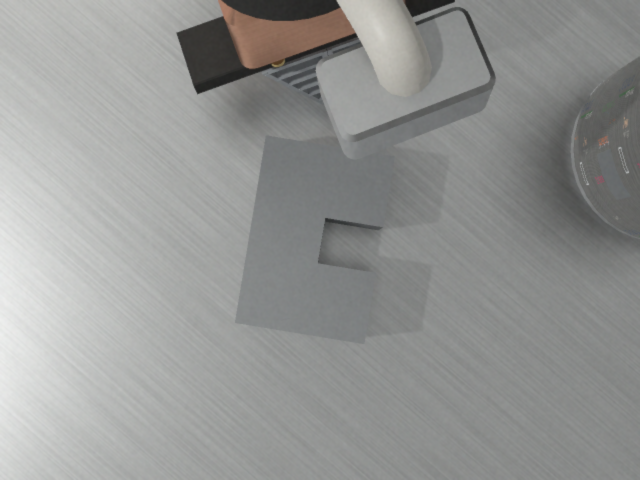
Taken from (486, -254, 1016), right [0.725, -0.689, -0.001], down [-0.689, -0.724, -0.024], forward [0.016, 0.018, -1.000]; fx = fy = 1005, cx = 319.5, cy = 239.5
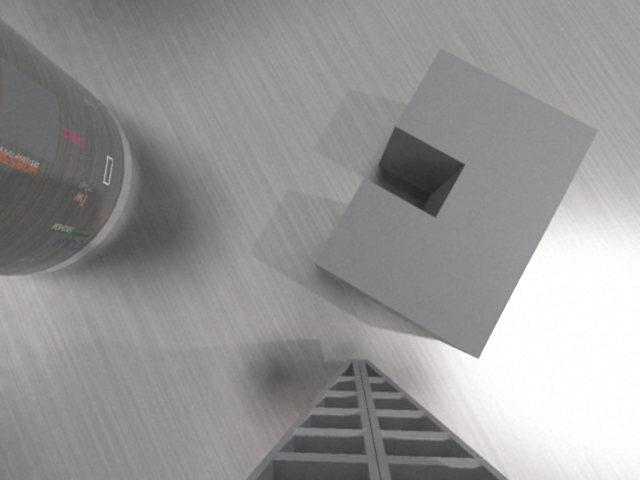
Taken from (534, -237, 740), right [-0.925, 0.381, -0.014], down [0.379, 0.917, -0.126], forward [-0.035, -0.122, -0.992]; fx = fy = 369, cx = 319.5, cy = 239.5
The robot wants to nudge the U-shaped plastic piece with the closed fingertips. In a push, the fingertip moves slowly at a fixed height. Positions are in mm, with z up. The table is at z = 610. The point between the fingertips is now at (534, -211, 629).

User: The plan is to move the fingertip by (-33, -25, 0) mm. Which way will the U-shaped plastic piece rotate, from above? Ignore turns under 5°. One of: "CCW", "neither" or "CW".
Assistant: neither
